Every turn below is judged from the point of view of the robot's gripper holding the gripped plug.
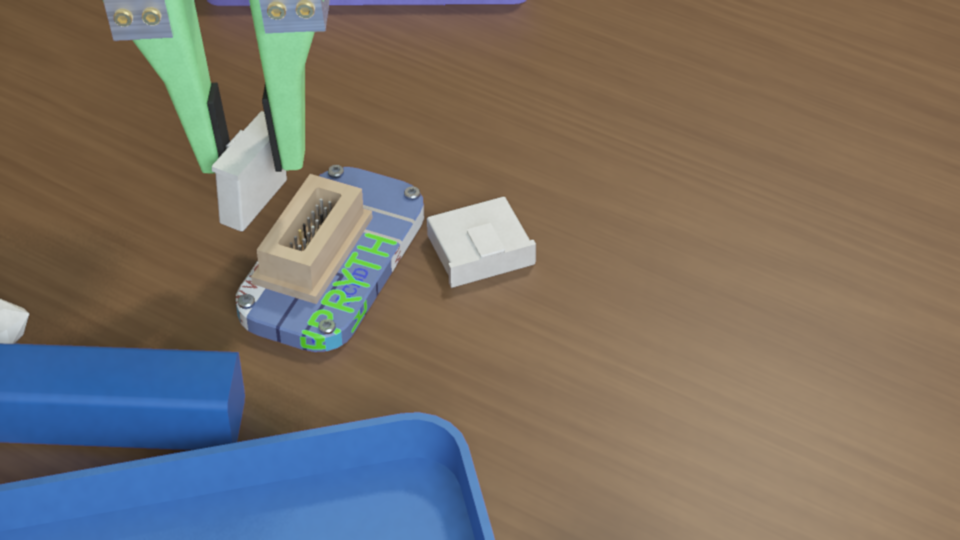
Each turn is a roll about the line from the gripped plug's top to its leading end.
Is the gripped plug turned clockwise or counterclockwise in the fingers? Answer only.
clockwise
